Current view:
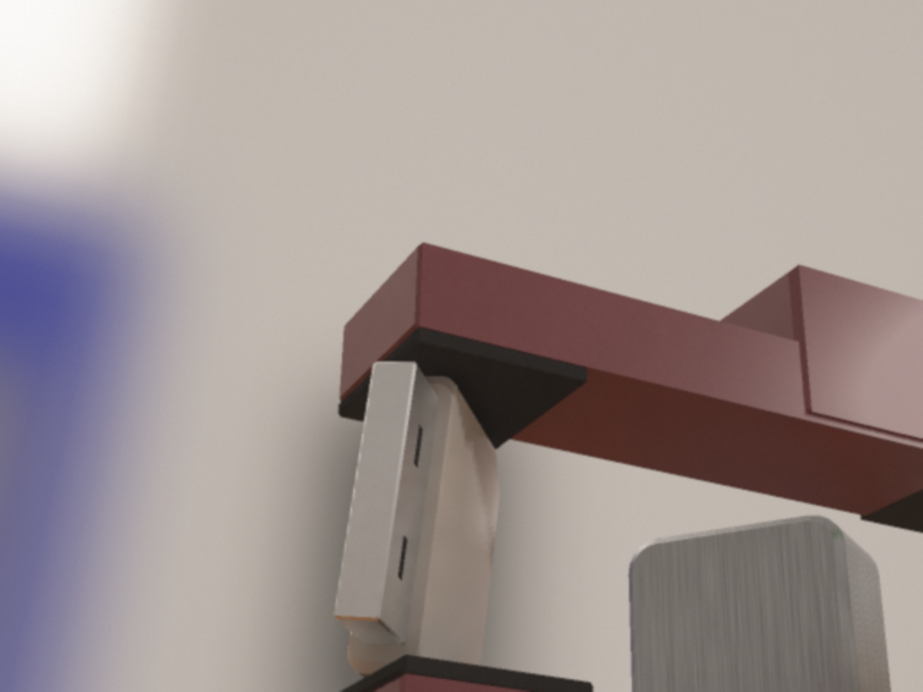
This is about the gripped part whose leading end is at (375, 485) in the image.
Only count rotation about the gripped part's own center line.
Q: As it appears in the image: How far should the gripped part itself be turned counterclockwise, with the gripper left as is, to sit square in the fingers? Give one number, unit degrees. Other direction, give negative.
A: +6
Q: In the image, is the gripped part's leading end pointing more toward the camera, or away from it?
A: toward
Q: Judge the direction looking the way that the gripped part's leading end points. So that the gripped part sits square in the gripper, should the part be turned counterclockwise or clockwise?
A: clockwise
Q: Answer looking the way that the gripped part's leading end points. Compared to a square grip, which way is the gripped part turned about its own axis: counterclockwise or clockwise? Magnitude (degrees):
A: 6° counterclockwise
